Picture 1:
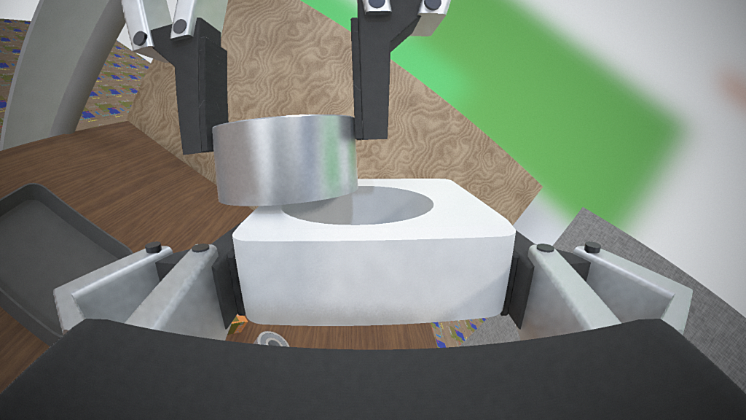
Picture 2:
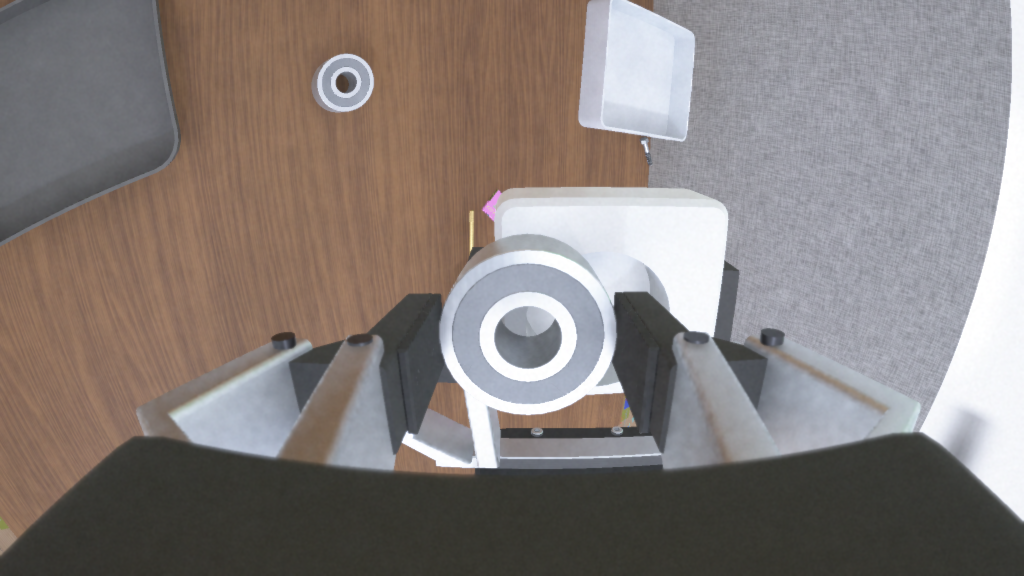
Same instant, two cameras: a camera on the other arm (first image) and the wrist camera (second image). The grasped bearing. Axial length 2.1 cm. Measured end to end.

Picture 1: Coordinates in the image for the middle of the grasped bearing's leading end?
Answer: (288, 191)
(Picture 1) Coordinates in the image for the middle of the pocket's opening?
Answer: (357, 201)
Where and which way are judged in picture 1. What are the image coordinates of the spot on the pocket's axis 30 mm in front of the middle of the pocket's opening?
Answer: (356, 91)
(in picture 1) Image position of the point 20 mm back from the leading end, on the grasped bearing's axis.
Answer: (283, 124)
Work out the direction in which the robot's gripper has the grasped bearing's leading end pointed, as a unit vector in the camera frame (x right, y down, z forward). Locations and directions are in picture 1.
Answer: [0.04, 0.98, 0.21]
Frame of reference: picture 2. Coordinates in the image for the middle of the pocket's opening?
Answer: (599, 323)
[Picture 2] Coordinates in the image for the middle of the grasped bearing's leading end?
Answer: (527, 309)
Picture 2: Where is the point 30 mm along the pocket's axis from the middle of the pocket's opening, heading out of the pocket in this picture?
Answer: (623, 377)
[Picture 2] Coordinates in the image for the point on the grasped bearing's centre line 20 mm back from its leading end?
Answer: (528, 337)
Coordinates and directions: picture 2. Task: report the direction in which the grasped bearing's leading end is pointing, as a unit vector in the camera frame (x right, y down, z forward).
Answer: [0.03, -0.28, 0.96]
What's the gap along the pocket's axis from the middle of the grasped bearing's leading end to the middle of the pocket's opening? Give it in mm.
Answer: 2 mm
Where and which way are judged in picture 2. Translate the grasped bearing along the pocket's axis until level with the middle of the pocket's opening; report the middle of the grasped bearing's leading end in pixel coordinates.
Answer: (527, 307)
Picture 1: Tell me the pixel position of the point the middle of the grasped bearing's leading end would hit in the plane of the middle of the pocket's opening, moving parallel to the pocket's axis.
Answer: (288, 197)
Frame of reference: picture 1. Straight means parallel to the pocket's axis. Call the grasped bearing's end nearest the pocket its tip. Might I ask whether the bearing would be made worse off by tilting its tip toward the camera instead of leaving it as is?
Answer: Yes
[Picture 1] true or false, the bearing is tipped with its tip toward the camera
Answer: true
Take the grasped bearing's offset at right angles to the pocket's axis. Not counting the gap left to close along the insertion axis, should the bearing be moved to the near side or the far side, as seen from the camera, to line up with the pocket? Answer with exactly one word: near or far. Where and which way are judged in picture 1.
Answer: near
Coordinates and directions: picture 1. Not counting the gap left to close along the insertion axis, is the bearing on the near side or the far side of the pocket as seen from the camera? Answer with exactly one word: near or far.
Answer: far
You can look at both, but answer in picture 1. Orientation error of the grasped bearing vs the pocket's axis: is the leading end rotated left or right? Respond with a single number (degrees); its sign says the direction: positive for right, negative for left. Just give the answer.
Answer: +2
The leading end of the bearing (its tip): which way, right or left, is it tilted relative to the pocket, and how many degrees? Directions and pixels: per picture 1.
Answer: Right, 2°
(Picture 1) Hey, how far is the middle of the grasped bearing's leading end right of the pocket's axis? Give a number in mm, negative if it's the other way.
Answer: -20
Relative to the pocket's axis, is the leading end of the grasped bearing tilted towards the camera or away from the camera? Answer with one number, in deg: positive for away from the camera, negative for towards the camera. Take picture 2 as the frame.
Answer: +4
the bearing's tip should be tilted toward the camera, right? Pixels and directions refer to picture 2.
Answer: yes
